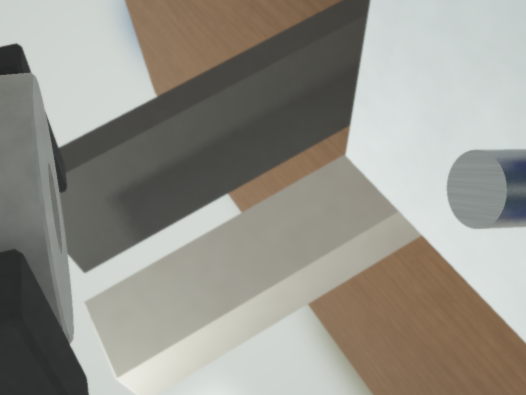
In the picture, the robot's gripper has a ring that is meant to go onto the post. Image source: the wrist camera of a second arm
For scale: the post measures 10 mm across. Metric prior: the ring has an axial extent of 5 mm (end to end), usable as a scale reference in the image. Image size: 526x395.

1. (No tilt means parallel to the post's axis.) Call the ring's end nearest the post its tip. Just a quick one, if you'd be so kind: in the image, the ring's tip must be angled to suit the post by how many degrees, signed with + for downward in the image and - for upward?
+6.6°

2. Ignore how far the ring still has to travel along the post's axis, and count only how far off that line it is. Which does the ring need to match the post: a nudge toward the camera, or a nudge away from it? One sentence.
It needs a nudge toward the camera.

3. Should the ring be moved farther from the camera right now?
No

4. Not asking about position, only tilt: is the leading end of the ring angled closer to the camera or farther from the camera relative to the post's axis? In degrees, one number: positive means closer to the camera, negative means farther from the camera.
-0.7

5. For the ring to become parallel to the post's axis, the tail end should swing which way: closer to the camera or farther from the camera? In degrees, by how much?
0.7° farther
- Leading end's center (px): (55, 208)
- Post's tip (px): (474, 189)
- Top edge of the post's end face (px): (472, 149)
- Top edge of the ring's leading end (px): (36, 77)
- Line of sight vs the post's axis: 49.3°
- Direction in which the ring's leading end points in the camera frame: [0.97, -0.14, 0.20]
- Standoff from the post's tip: 51.2 mm
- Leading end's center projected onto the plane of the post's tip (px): (453, 197)
